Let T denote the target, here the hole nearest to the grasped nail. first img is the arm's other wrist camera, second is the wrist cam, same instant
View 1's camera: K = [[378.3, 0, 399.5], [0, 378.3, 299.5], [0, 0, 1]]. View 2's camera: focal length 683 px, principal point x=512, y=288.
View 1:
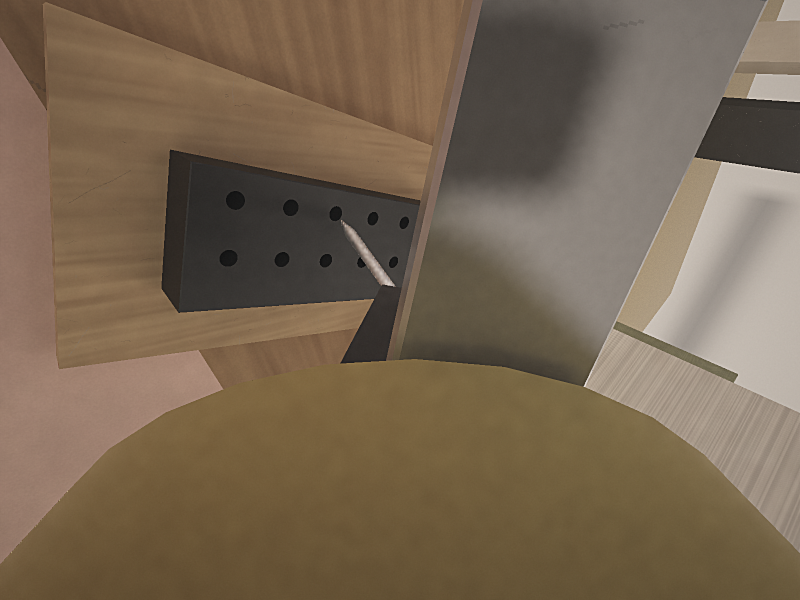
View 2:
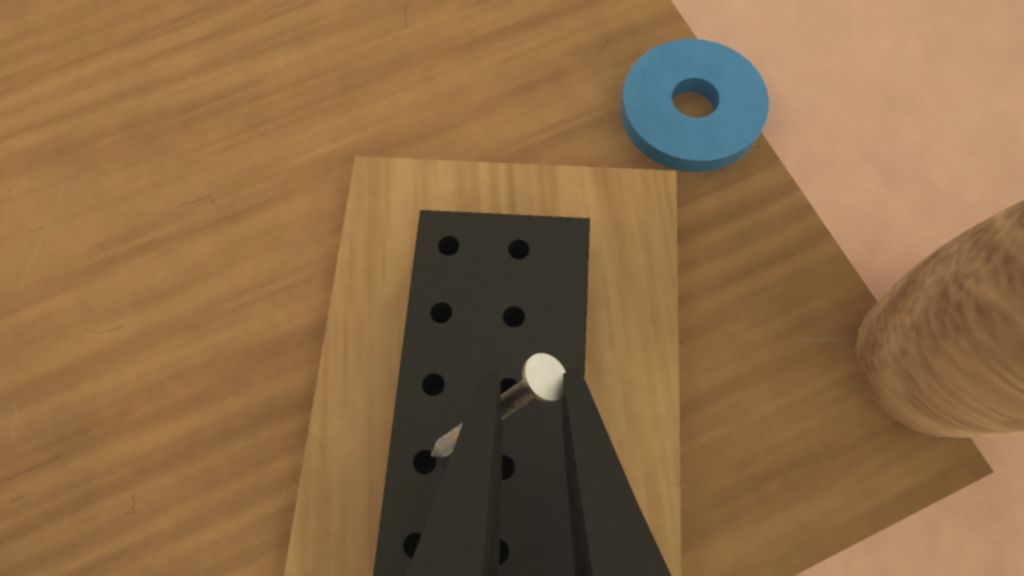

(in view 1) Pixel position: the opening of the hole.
x=335, y=213
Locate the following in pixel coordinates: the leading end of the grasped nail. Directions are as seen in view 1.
x=341, y=220
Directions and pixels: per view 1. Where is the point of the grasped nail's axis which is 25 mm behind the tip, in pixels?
x=380, y=274
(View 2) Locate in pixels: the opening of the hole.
x=424, y=461
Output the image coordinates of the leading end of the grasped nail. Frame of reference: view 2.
x=432, y=455
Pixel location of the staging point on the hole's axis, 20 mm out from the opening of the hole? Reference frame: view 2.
x=409, y=451
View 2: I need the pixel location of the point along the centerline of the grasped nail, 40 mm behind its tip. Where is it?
x=523, y=392
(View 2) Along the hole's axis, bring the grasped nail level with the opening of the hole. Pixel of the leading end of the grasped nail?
x=433, y=455
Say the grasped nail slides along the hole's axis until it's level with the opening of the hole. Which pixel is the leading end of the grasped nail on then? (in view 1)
x=338, y=219
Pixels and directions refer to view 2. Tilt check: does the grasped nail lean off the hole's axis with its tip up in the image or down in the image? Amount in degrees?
down, 11 degrees
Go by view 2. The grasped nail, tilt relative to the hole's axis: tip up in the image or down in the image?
down
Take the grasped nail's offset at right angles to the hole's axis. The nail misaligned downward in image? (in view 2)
No
